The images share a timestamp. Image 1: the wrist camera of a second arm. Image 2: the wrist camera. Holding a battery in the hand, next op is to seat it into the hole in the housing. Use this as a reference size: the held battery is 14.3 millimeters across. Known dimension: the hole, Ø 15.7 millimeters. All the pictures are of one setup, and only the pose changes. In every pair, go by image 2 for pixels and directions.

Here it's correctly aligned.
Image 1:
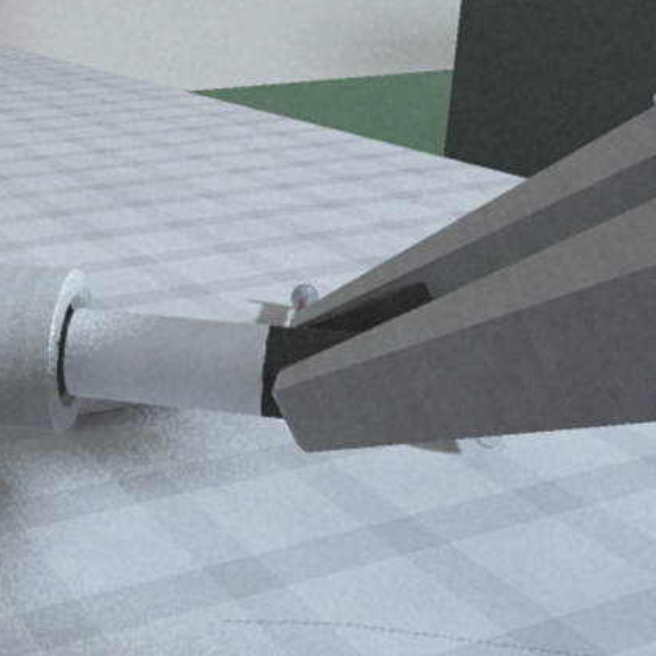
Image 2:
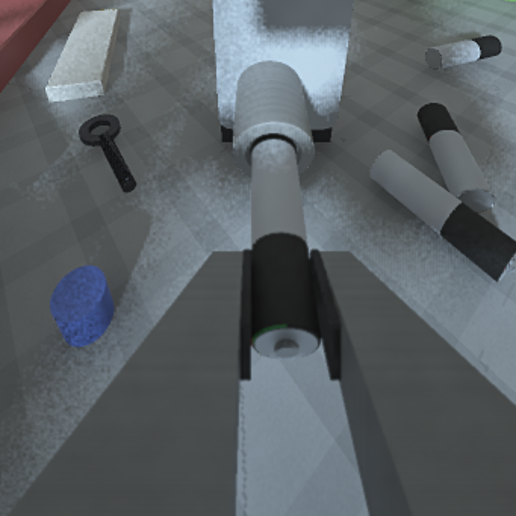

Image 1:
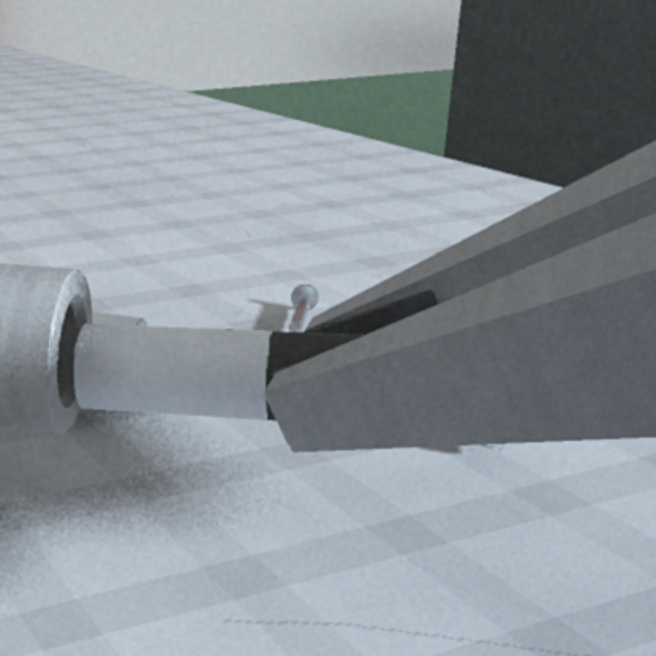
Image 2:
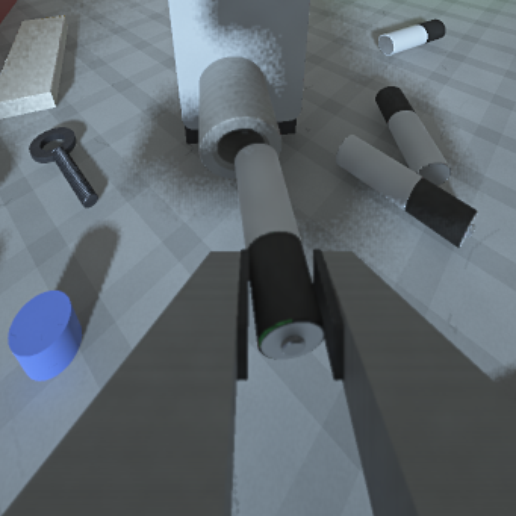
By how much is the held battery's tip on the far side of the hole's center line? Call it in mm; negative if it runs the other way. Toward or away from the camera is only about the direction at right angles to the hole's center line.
4.9

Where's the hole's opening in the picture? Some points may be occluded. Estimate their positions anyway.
(241, 150)

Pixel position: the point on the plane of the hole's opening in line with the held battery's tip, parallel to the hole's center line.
(255, 158)

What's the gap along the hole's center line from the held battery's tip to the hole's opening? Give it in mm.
0.5 mm

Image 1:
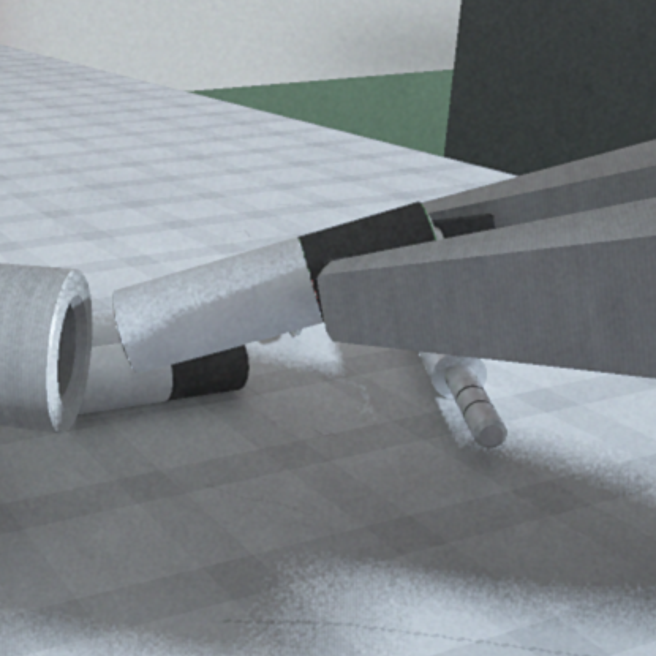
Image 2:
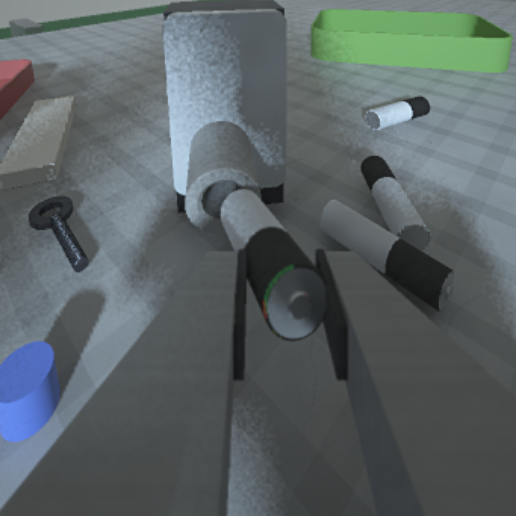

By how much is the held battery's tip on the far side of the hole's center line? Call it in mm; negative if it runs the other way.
-1.7

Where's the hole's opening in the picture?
(223, 203)

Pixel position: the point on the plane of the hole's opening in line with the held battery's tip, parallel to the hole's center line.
(239, 196)

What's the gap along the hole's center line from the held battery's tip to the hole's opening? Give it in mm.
7.3 mm

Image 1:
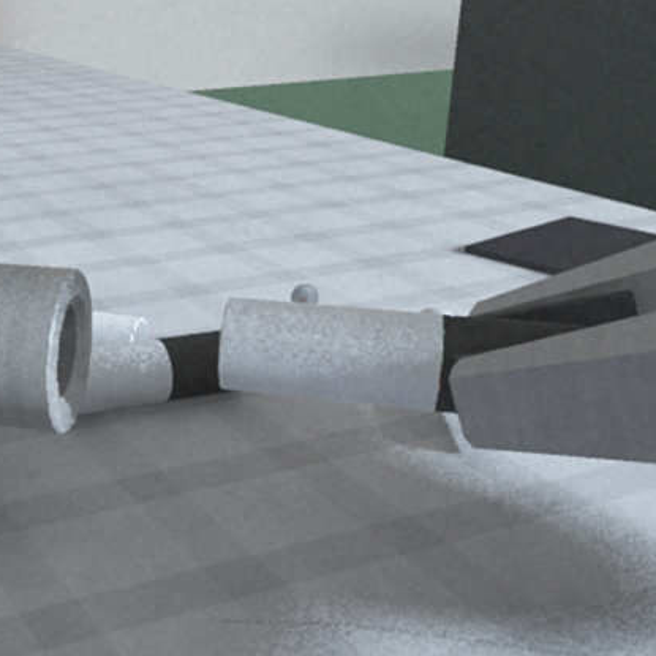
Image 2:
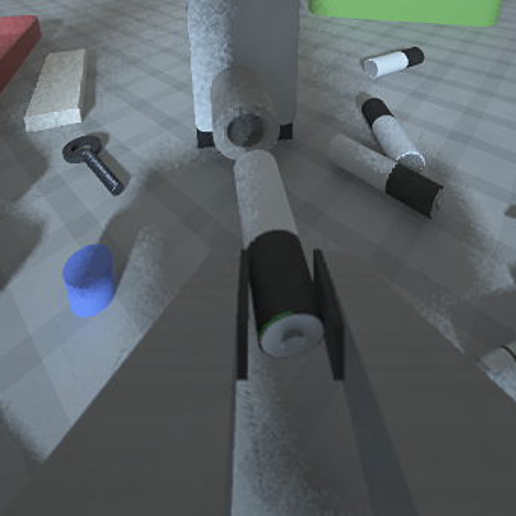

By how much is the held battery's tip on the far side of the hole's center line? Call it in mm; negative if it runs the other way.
-4.2

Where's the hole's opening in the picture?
(246, 133)

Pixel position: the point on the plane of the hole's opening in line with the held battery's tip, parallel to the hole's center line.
(245, 124)

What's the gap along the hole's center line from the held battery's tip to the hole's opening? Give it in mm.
24.5 mm

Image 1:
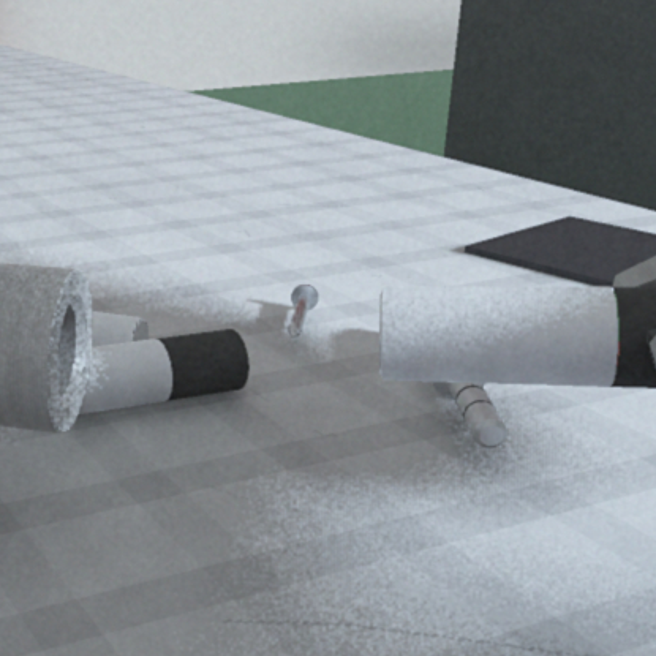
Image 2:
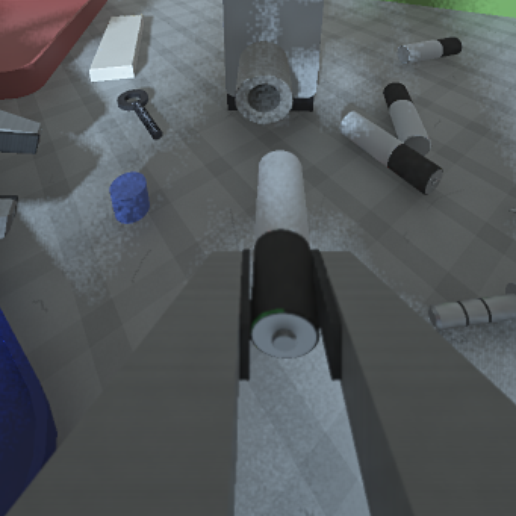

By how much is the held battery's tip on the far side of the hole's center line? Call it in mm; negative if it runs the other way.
-5.7

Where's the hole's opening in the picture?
(263, 100)

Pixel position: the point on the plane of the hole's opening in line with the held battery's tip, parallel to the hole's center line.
(275, 89)

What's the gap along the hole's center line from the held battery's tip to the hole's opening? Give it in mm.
47.3 mm

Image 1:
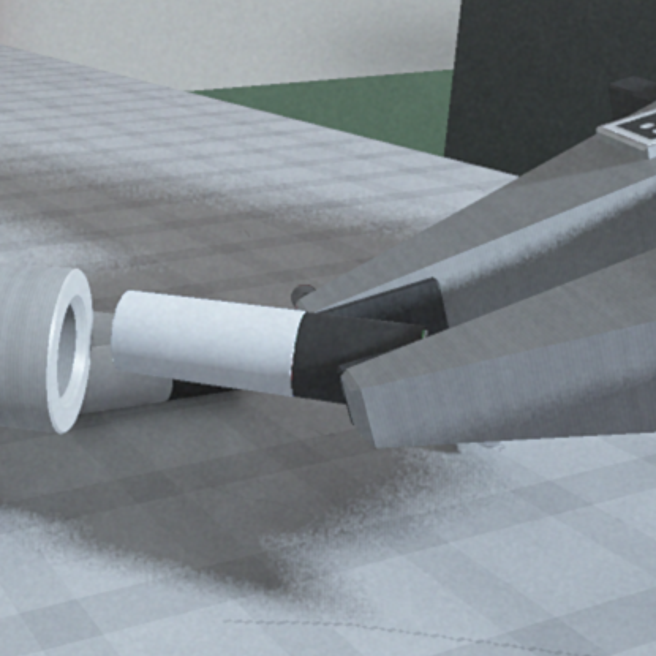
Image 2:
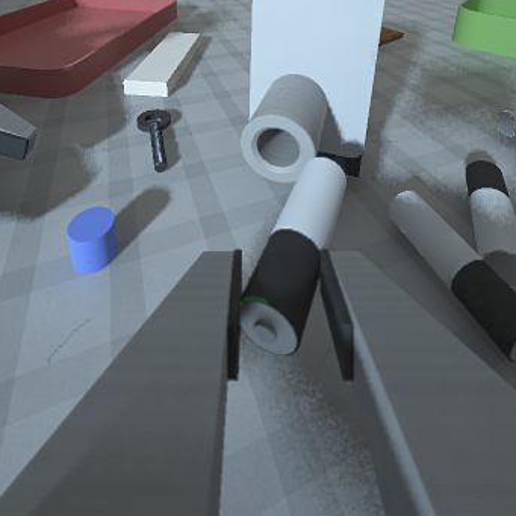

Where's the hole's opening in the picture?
(276, 150)

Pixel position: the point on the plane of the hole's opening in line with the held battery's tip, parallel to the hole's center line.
(326, 167)

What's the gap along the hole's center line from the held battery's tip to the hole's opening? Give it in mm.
4.5 mm
